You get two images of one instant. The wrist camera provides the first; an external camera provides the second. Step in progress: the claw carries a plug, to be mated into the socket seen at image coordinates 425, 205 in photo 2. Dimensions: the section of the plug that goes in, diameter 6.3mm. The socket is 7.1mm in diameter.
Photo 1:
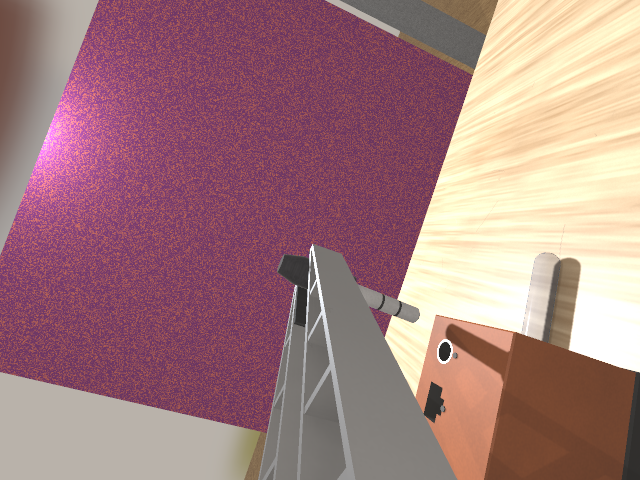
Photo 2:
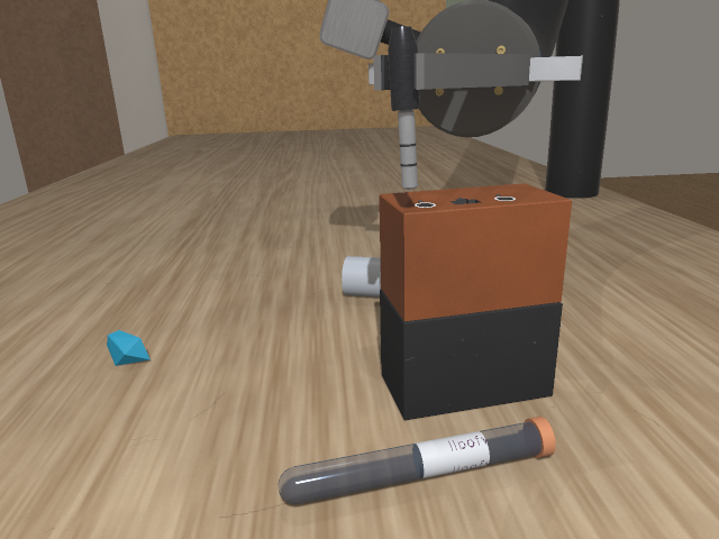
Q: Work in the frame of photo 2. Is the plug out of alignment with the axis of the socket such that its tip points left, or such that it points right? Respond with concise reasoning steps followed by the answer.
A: Tip at (409, 188)
50 mm back along its center line: (402, 52)
If it were straight, that would be at (410, 51)
The difference has a component of 7.2 px left
At about 2.75 px/mm, that's 7.2 / 2.75 = 2.6 mm
Its rear end leans asin(2.6 / 50) = 3° that way, so its tip points right
Answer: Right
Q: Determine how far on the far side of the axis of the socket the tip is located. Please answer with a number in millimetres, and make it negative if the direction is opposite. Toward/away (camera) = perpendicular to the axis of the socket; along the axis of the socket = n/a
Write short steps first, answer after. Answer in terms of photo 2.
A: Photo 2: tip at (409, 188), socket at (425, 205)
Photo 1: tip at (416, 316), socket at (444, 351)
Let g be the gap along the axis, d the offset away from photo 2's camera, and s the offset to the right in photo 2
s ≈ -6.2 mm
In photo 2 it looks 6.6 mm out along the axis: 0.97 g + 0.23 d = 6.6
In photo 1 it looks 12.6 mm out along the axis: 0.81 g - 0.55 d + 0.21 s = 12.6
Solving: g = 9.5 mm, d = -11.3 mm
Answer: -11.3
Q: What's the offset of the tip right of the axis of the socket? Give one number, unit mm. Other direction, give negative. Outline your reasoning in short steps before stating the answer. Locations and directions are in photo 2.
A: Tip at (409, 188), socket at (425, 205)
Gap along the axis ≈ 9.4 mm
Pushed straight in, it lands at (409, 211)
Its miss has a component of 15.2 px left
Scale that way ≈ 2.44 px/mm
Offset = 15.2 / 2.44 = 6.2 mm
Answer: -6.2
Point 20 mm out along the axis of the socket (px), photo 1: (397, 336)
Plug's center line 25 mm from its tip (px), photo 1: (361, 294)
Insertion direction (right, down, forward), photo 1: [0.93, 0.33, 0.18]
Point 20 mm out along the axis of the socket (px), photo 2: (425, 156)
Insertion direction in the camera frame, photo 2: [0.03, 0.94, 0.34]
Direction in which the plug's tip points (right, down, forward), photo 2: [0.08, 0.94, 0.33]
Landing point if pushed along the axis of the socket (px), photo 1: (436, 322)
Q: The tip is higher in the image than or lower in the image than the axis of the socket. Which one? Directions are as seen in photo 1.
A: Higher
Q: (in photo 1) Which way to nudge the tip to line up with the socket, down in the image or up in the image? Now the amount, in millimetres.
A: Down, 9.5 mm
